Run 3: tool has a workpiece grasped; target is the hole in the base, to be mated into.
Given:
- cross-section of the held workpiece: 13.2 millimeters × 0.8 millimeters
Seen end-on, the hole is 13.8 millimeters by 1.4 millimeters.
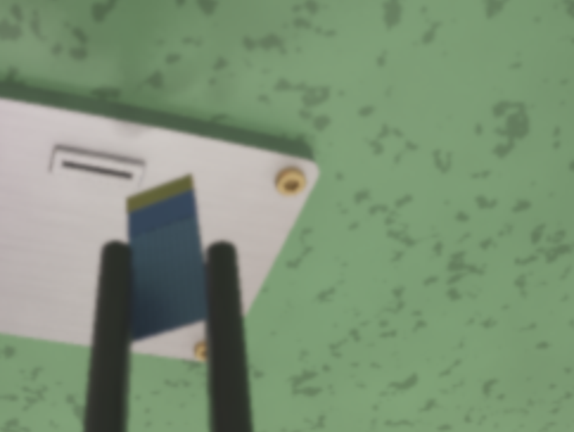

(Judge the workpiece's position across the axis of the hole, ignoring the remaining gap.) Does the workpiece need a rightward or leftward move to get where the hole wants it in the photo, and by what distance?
Leftward, 11.6 mm

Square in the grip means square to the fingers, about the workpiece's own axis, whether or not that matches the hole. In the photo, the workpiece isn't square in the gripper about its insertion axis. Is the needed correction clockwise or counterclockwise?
Clockwise

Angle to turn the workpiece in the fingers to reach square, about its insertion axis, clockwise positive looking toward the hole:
+24°

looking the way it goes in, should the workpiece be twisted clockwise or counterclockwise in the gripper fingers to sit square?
clockwise

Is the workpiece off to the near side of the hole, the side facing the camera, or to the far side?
near

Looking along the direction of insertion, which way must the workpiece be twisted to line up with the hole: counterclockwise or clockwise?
clockwise

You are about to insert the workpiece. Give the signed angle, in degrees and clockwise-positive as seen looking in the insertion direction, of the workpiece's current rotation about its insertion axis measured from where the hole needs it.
-40°

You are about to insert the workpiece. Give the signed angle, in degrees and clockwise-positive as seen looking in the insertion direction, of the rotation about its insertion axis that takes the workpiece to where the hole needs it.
+40°

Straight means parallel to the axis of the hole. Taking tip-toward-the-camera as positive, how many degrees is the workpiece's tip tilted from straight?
6 degrees
